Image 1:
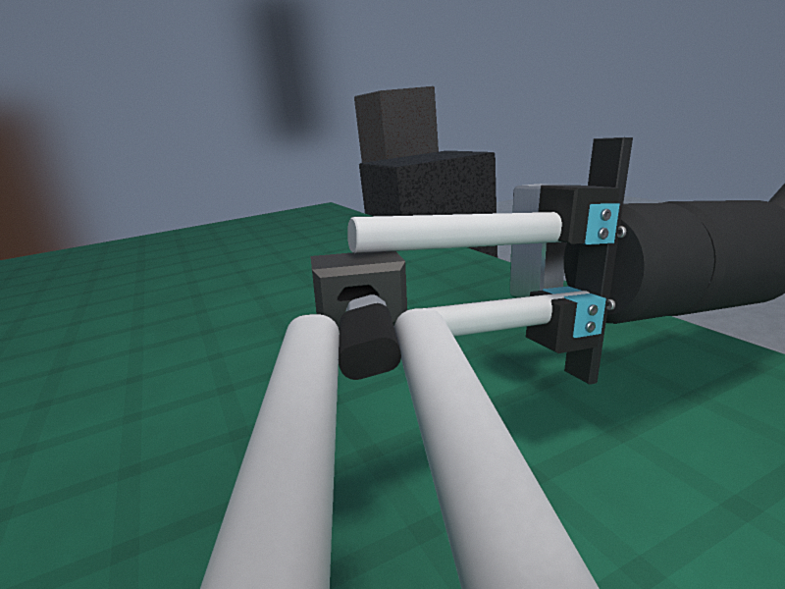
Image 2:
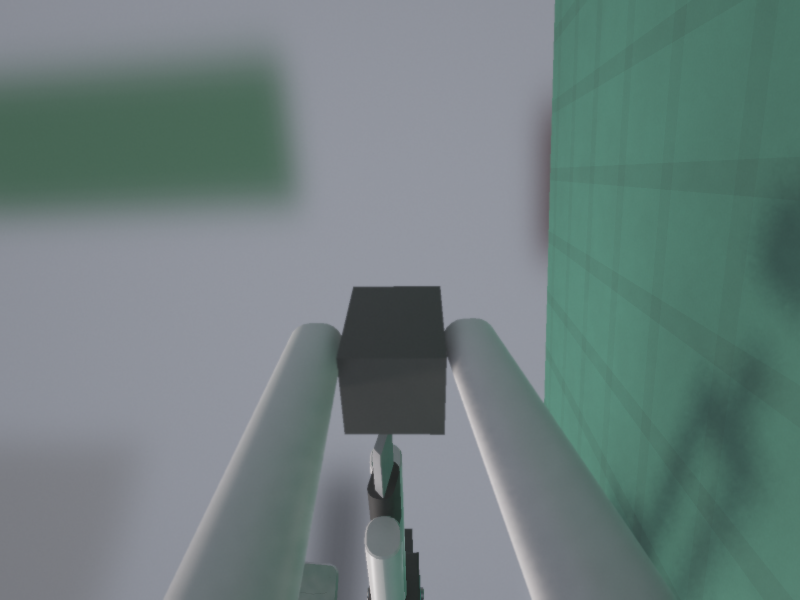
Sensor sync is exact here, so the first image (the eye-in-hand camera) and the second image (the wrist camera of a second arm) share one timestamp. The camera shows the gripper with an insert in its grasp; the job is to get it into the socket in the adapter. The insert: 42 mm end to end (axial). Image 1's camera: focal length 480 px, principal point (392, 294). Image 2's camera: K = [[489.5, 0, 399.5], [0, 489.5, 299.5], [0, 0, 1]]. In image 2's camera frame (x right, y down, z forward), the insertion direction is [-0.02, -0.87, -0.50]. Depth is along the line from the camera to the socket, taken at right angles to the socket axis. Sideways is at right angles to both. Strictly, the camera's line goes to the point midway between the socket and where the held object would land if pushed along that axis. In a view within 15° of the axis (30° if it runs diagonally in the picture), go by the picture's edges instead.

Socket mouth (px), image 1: (357, 292)
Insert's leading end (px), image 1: (363, 301)
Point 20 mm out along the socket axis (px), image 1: (365, 311)
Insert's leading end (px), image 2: (380, 440)
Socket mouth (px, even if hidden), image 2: (387, 393)
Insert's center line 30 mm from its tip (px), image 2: (385, 502)
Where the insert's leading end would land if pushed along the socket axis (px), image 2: (378, 392)
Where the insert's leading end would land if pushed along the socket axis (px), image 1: (357, 285)

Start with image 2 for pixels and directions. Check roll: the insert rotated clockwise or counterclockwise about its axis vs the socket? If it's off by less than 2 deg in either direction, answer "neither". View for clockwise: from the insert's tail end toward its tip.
Counterclockwise

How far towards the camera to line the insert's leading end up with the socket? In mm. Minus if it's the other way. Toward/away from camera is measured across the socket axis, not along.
0.4

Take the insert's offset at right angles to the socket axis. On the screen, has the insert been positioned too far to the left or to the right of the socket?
It has been positioned too far to the left.

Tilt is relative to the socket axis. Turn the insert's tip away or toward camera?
away
